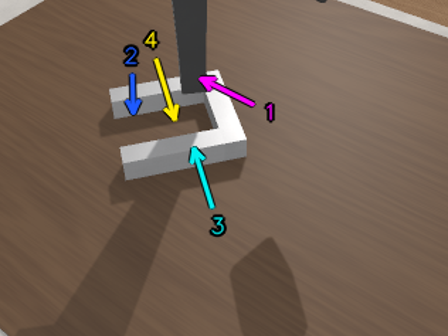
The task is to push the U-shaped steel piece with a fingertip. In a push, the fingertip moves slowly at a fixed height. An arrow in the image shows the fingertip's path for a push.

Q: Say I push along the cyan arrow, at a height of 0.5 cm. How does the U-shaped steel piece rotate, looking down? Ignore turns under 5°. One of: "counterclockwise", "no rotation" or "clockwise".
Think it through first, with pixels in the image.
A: The push goes from [212, 206] to [194, 149].
In the image, it goes mostly up.
The center of mass is at [185, 119].
The push's line passes through the center of mass.
Pushing up, through the center of mass, slides it with almost no turn.
Answer: no rotation
